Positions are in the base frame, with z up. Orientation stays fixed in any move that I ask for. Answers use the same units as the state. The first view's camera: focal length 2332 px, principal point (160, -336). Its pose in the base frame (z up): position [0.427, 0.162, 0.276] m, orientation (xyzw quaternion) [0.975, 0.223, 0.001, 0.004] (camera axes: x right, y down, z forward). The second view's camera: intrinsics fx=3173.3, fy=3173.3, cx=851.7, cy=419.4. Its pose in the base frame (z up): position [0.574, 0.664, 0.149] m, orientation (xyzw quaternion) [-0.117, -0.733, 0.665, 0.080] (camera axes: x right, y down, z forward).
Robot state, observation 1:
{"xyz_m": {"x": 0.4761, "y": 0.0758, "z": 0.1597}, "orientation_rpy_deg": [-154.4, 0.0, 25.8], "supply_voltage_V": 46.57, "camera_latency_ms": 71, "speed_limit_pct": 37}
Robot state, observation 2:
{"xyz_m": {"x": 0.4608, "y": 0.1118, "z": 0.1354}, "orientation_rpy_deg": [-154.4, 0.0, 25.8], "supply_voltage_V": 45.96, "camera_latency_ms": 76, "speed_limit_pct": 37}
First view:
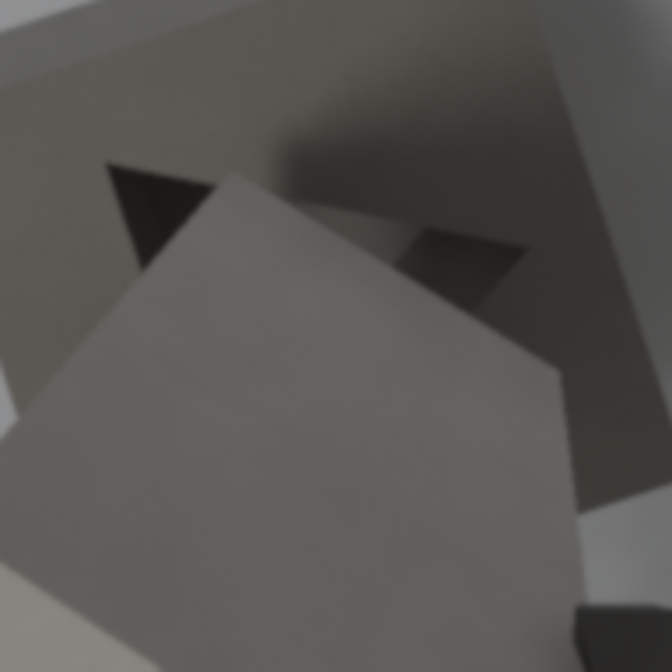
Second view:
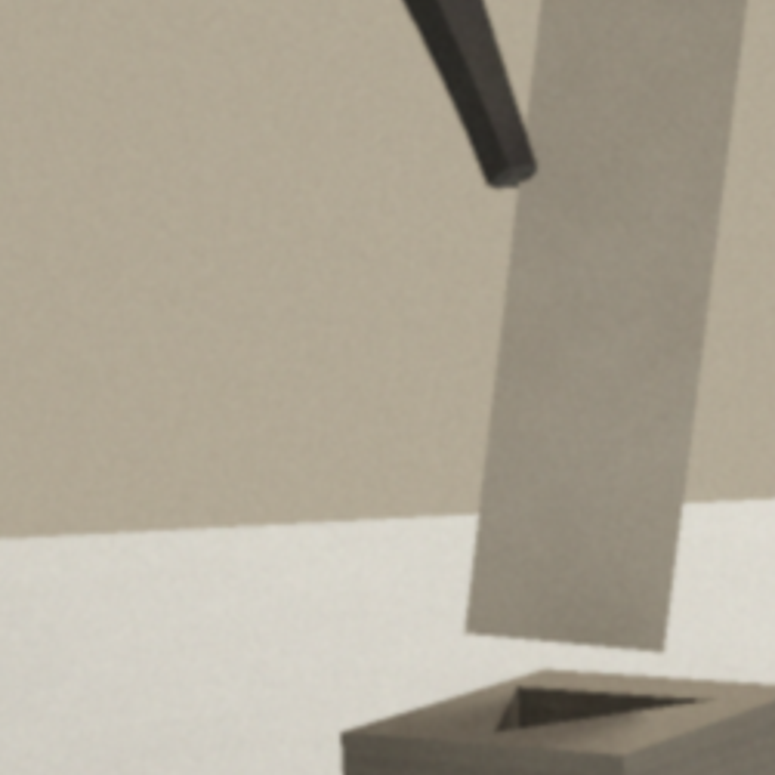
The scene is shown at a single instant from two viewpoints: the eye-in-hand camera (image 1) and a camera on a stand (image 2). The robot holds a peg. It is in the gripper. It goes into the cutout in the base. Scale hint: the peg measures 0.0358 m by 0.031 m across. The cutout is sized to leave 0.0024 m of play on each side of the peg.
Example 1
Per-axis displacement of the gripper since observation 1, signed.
{"x": -0.0153, "y": 0.0360, "z": -0.0243}
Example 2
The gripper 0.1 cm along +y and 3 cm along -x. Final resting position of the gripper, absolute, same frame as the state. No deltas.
{"x": 0.4308, "y": 0.1128, "z": 0.1354}
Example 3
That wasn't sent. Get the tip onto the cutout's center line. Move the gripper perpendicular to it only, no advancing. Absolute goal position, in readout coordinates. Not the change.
{"x": 0.4577, "y": 0.1096, "z": 0.1354}
